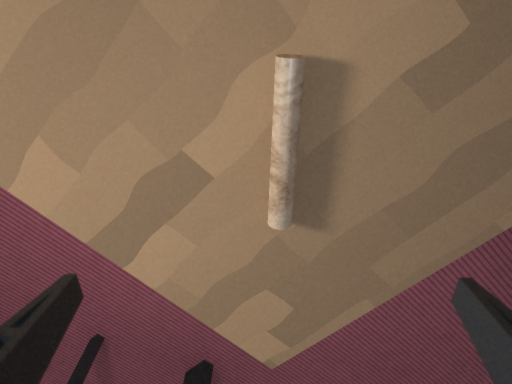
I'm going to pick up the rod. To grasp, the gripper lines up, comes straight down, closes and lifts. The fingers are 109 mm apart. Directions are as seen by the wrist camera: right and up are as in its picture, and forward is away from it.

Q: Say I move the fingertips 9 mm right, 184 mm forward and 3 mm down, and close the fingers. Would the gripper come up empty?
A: Yes.

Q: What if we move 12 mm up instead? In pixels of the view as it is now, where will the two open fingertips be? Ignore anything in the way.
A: (80, 244) and (454, 247)

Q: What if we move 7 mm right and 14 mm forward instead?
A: (123, 274) and (452, 277)
